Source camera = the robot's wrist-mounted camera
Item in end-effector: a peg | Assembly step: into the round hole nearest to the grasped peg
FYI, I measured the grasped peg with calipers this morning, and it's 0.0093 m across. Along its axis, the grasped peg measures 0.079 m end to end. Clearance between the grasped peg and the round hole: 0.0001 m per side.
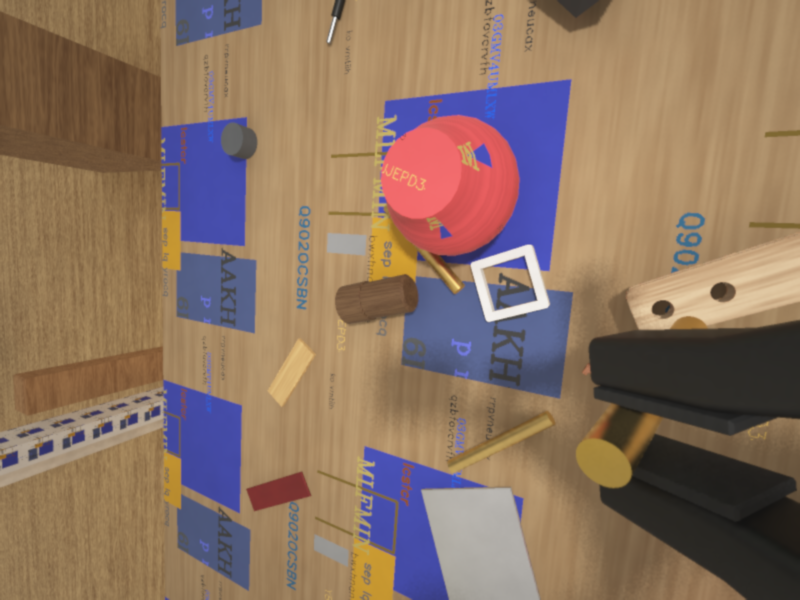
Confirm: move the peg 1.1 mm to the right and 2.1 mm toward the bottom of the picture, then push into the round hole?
No. Tilt the peg's tail end 17° to the right and 11° toward the top of the picture, pivoting on its tip. Then make that move, and slide it straight in.
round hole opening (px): [662, 309]
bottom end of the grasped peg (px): [689, 330]
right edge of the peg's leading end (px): [708, 333]
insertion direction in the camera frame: [0.46, -0.08, 0.88]
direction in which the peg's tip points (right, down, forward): [0.69, -0.25, 0.68]
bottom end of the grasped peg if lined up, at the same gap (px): [693, 337]
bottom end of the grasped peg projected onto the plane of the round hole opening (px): [660, 305]
